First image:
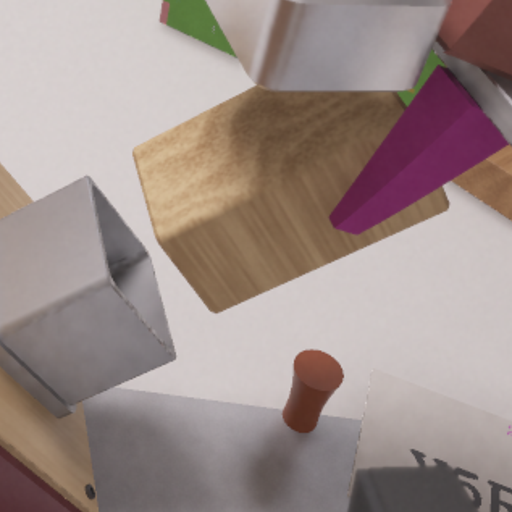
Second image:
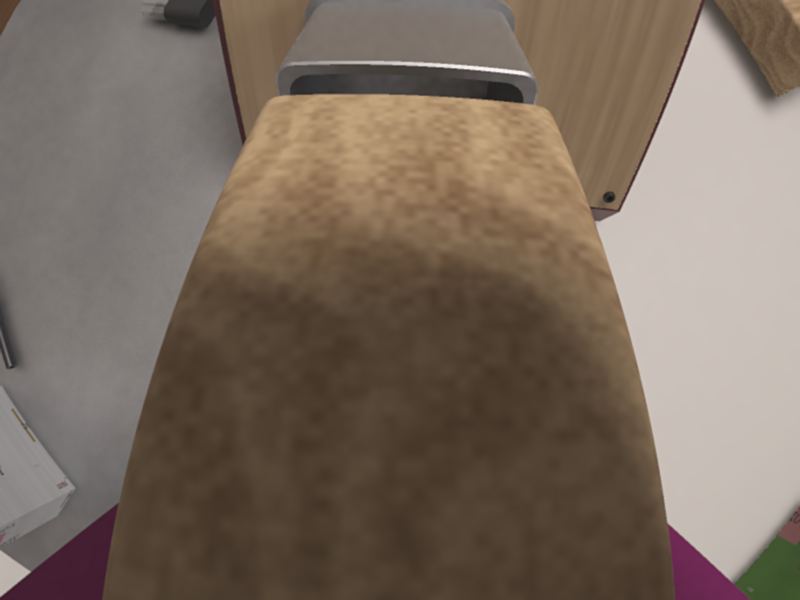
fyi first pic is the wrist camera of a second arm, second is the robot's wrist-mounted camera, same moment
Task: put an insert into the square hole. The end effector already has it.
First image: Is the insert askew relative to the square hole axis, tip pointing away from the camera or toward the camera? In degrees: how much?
0°

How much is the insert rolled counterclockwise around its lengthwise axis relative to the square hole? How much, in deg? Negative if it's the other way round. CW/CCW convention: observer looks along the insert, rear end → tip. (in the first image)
0

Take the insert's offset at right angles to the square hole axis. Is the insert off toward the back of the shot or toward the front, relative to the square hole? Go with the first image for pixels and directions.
Toward the front

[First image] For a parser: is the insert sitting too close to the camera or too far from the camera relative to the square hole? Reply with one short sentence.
It is too close to the camera.
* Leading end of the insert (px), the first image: [171, 230]
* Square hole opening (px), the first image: [131, 265]
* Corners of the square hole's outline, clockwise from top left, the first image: [90, 180], [148, 253], [174, 353], [110, 279]
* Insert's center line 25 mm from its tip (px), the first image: [252, 192]
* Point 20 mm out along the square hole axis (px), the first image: [193, 235]
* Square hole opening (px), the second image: [403, 169]
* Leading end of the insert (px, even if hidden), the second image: [404, 203]
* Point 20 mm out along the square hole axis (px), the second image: [400, 249]
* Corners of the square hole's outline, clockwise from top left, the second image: [287, 75], [527, 85], [489, 245], [311, 238]
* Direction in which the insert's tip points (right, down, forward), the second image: [0.03, -0.81, 0.59]
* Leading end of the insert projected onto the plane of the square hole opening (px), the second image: [406, 146]
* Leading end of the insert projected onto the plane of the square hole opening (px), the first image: [123, 253]
